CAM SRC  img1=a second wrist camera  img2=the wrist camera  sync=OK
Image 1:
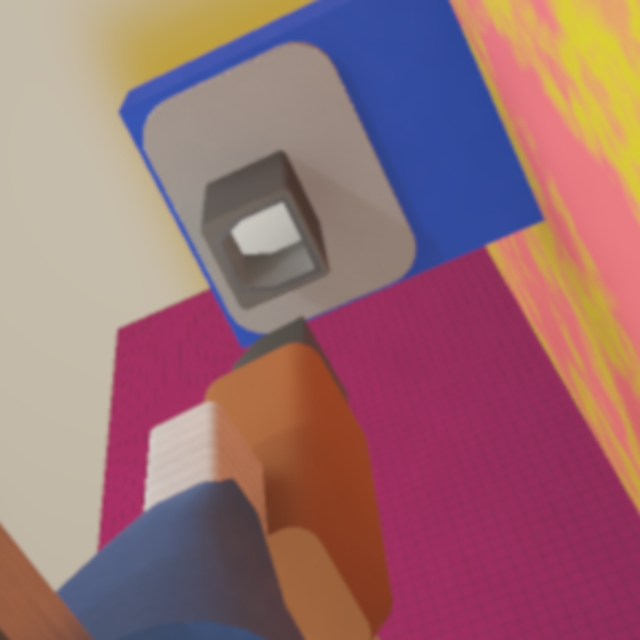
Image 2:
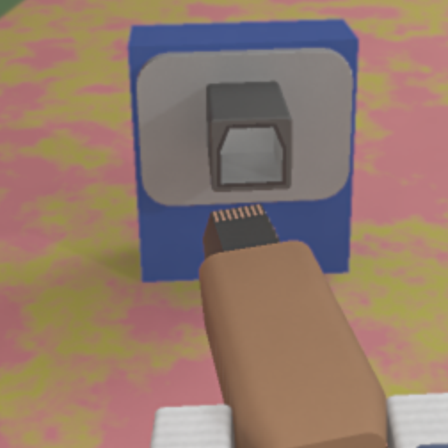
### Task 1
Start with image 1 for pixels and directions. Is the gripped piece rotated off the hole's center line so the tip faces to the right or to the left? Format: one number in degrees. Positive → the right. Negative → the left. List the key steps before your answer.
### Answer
Tip at (286, 372)
50 mm back along its center line: (284, 569)
If it were straight, that would be at (306, 618)
The difference has a component of 19.0 px to the left
At about 10.39 px/mm, that's 19.0 / 10.39 = 1.8 mm
Its tail end leans asin(1.8 / 50) = 2° that way, so its tip points to the right
Answer: 2
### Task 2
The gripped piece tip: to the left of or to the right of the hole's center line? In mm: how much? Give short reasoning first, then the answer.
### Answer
Tip at (286, 372), hole at (265, 250)
Gap along the axis ≈ 35.2 mm
Pushed straight in, it lands at (278, 277)
Its miss has a component of 11.7 px to the right
Scale that way ≈ 5.72 px/mm
Offset = 11.7 / 5.72 = 2.0 mm
Answer: right, 2.0 mm
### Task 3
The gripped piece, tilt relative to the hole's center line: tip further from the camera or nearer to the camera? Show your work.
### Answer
If it were straight, the gripped piece would be seen about 28° from end-on
It's seen about 22° from end-on
Its tail end leans 28 - 22 = 6° nearer to the camera, so its tip points further from the camera
Answer: further
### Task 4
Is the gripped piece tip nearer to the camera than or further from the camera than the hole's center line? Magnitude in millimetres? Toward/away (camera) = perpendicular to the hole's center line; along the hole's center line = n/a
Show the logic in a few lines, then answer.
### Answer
Image 1: tip at (286, 372), hole at (265, 250)
Image 2: tip at (238, 237), hole at (251, 155)
Let g be the gap along the axis, d the offset away from image 1's camera, and s the offset to the right in image 1
s ≈ 2.0 mm
In image 1 it looks 17.5 mm out along the axis: 0.36 g + 0.93 d - 0.01 s = 17.5
In image 2 it looks 13.8 mm out along the axis: 0.42 g - 0.49 d + 0.77 s = 13.8
Solving: g = 35.2 mm, d = 5.2 mm
Answer: further, 5.2 mm
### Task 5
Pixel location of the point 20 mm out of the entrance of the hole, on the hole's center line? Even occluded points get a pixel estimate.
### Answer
(267, 297)
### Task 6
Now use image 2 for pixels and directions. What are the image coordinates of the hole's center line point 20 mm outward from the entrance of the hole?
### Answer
(260, 197)
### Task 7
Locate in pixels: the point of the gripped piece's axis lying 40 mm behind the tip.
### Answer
(294, 387)
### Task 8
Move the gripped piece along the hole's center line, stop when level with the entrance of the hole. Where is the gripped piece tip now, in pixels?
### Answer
(226, 156)
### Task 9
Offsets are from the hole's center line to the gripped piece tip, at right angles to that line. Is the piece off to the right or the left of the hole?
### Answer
It's off to the left.
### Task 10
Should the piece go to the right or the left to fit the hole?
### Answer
It should go to the right.
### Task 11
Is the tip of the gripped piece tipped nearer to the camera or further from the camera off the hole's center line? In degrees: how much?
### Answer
nearer, 1°
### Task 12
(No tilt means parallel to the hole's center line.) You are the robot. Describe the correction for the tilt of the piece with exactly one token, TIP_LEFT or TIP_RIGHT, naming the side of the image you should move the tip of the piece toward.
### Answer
TIP_RIGHT
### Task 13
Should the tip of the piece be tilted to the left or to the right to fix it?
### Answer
The tip should be tilted to the right.
